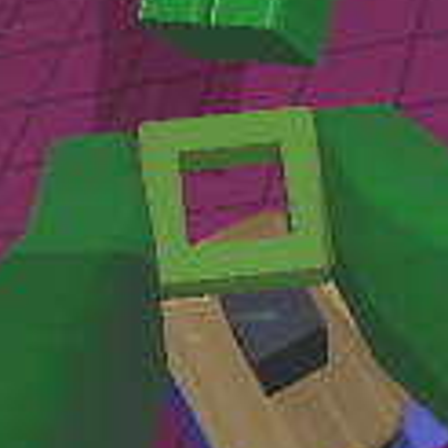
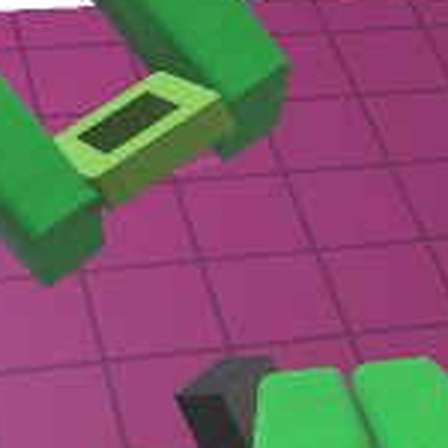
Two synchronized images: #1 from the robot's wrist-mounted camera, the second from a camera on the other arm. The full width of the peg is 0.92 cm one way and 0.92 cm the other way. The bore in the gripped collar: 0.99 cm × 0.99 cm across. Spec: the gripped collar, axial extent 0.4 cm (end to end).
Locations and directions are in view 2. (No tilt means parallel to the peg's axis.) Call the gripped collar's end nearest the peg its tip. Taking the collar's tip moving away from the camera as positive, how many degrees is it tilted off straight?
12°

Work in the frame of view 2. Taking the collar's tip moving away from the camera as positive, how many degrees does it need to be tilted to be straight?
-12°

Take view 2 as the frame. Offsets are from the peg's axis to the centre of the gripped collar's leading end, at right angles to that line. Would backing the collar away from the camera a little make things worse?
No

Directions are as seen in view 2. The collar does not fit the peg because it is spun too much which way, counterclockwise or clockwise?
clockwise

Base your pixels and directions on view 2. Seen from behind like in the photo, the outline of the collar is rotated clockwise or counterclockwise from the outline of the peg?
clockwise

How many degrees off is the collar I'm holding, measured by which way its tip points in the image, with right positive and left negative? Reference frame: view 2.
2°

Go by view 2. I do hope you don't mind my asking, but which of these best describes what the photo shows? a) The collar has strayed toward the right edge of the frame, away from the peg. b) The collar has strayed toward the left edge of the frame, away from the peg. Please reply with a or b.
a

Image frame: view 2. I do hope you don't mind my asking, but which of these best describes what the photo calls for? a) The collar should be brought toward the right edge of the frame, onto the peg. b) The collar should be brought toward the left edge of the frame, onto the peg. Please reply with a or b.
b
